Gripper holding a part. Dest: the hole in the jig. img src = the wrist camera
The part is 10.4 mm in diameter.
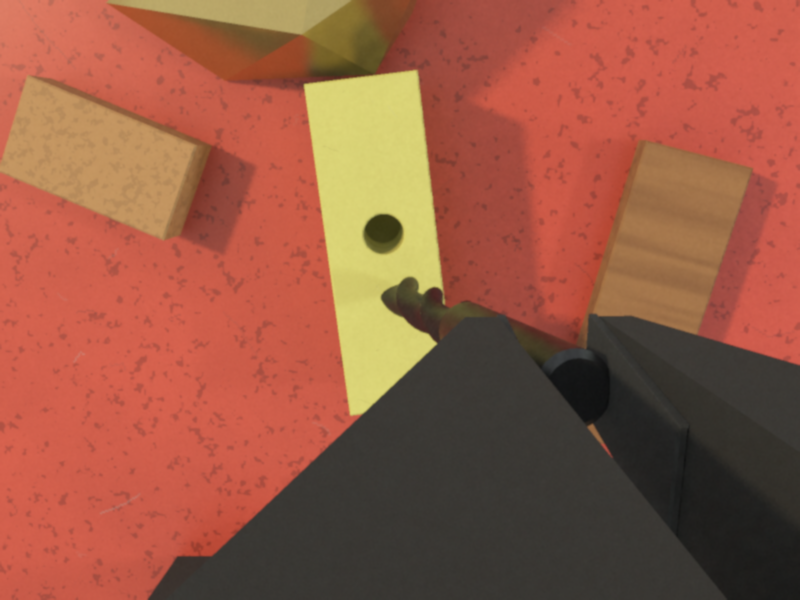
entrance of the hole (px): (383, 234)
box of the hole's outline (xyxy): [363, 213, 404, 254]
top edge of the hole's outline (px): (383, 213)
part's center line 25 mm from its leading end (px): (420, 304)
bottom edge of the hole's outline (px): (383, 254)
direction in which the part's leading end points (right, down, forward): [-0.19, -0.11, 0.98]
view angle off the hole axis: 6°
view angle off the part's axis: 12°
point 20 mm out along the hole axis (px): (384, 242)

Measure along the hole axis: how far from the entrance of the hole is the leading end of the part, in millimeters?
Can't tell exactly from nearly end-on: about 0 to 10 mm. A side view would help.
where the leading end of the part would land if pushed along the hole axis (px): (398, 289)

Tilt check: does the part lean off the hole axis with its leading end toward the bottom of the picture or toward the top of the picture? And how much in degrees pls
3° down

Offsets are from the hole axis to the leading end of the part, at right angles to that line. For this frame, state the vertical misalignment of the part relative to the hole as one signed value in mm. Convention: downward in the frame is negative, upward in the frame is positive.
-14.5 mm

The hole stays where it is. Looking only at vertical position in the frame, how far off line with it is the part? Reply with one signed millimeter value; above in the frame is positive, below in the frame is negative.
-14.5 mm

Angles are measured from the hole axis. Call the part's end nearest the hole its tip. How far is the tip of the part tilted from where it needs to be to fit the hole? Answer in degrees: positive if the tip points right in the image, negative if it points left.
-9°

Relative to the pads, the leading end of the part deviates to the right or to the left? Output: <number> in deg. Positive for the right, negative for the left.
-9
